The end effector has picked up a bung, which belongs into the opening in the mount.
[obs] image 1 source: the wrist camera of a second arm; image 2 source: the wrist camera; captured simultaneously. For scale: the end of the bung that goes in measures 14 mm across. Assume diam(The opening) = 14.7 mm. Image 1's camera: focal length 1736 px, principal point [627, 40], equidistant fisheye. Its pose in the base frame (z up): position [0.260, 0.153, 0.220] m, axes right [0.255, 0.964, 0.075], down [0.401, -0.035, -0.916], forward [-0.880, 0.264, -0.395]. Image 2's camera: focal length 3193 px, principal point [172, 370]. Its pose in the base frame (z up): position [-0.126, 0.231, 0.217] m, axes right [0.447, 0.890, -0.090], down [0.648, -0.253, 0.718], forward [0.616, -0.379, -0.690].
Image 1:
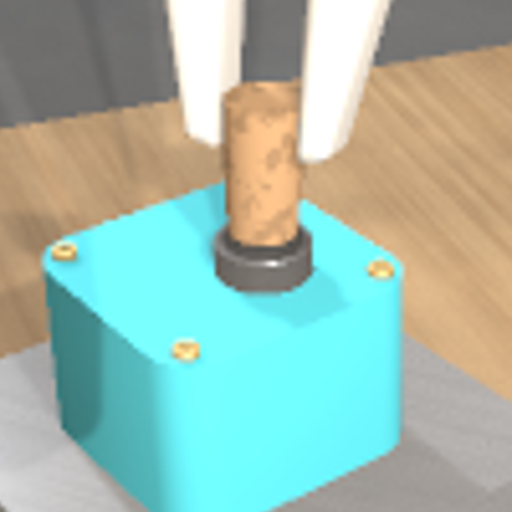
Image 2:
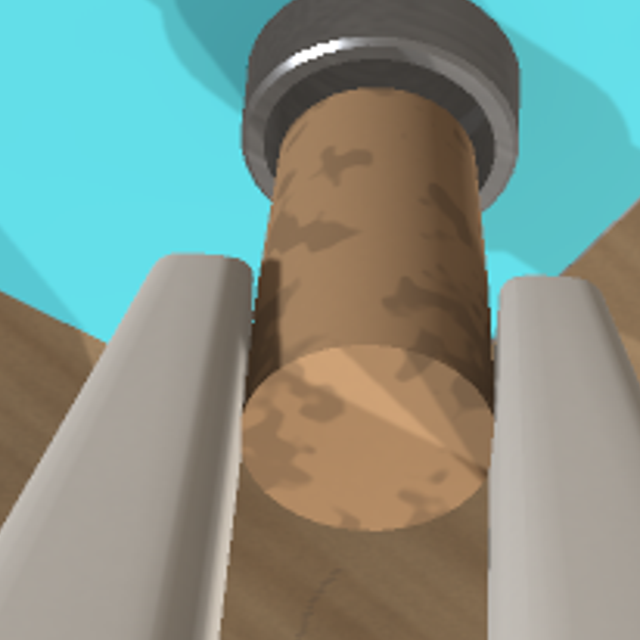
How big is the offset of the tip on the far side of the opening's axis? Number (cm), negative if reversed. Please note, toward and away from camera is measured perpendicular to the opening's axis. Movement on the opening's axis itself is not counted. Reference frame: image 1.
0.00

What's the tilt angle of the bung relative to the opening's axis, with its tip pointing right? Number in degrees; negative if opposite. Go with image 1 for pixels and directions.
-2

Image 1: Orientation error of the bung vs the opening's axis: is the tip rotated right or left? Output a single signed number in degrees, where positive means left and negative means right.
2

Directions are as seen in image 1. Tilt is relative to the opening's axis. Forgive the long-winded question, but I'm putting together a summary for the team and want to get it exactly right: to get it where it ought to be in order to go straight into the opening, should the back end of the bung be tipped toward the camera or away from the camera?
Toward

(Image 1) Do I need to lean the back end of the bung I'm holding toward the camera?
Yes.

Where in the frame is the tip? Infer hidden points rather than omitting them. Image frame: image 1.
[262, 229]

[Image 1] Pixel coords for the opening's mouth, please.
[263, 237]

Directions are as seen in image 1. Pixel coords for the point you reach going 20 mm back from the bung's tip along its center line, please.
[265, 124]

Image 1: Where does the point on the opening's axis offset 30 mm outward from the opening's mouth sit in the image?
[259, 82]

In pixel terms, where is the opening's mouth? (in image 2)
[378, 147]

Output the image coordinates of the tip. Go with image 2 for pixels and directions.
[376, 165]

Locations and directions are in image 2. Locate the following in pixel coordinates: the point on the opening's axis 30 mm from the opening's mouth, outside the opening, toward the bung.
[354, 500]

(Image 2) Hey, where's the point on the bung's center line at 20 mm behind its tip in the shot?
[369, 382]

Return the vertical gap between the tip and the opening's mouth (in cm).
0.17 cm

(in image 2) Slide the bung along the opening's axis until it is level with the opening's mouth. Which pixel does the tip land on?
[378, 147]

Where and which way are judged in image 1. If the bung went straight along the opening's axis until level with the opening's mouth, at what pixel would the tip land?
[262, 237]

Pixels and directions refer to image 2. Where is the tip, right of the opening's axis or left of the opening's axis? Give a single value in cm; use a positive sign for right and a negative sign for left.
-0.01
